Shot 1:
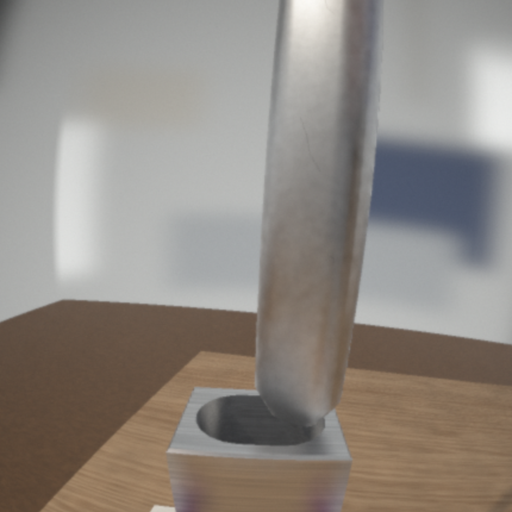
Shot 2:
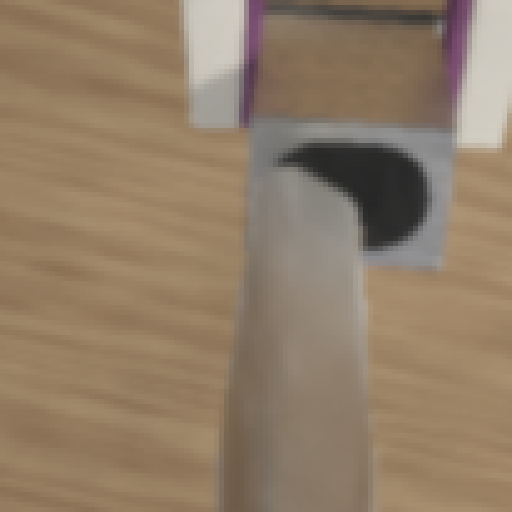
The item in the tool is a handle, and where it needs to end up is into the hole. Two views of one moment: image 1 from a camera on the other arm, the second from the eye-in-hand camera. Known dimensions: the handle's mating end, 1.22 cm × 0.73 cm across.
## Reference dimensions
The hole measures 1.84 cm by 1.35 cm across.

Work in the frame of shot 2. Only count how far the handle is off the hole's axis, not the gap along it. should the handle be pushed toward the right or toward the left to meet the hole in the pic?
toward the right
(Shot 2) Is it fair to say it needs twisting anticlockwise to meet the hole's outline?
Yes
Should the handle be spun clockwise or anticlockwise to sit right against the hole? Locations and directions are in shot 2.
anticlockwise
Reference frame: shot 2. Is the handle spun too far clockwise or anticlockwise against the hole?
clockwise
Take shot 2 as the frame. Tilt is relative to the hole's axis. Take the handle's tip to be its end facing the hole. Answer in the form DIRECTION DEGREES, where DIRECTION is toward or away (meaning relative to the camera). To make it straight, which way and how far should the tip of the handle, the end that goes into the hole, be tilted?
toward 6
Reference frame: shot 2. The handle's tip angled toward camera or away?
away
